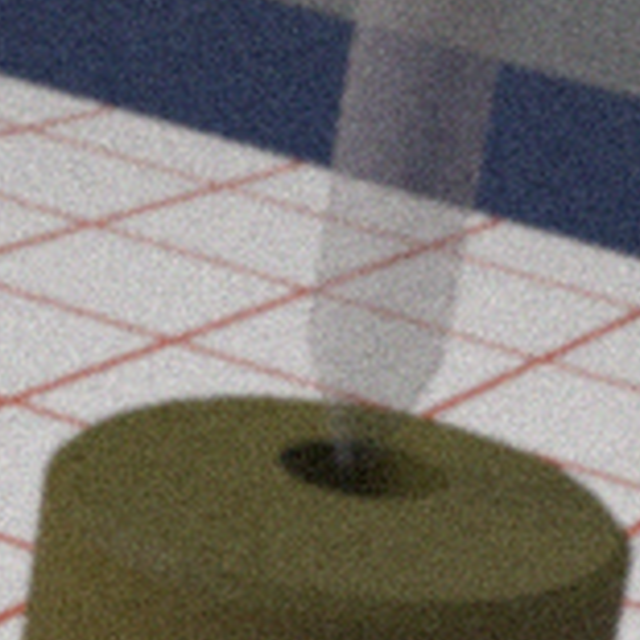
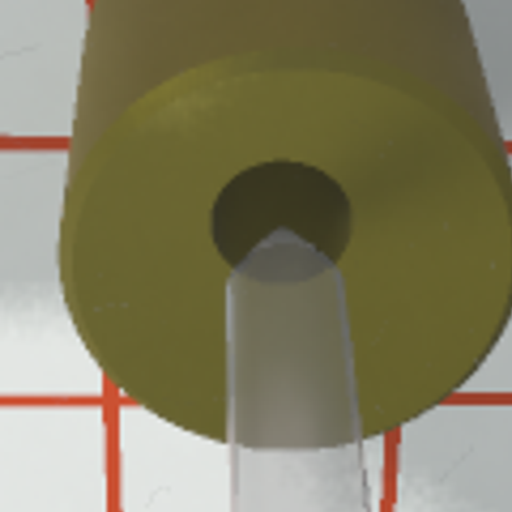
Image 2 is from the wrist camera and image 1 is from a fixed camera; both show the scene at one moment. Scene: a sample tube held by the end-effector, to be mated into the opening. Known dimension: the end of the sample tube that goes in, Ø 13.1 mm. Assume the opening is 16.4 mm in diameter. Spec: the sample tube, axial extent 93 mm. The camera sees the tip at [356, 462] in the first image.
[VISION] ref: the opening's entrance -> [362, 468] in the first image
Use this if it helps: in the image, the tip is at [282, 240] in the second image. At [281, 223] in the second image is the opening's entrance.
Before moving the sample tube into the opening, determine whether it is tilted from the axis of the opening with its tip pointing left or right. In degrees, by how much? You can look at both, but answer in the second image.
0°
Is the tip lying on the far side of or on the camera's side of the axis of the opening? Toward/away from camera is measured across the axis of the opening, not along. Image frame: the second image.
Far side
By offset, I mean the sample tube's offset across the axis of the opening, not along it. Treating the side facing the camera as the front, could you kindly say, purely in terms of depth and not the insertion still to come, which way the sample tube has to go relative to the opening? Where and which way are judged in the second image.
Toward the front
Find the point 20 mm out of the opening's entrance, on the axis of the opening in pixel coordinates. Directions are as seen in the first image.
[396, 270]
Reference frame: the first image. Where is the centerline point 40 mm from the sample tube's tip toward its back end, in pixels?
[424, 56]
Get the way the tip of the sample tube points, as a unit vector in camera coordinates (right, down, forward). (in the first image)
[-0.19, 0.95, 0.25]
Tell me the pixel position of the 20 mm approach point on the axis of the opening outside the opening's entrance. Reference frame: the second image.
[288, 317]
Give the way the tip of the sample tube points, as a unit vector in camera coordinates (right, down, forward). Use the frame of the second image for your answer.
[-0.08, -0.57, 0.82]
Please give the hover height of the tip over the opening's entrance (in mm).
1.1 mm
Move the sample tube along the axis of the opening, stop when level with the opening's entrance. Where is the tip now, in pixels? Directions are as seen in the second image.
[281, 235]
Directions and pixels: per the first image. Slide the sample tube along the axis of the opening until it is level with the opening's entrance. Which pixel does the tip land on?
[355, 472]
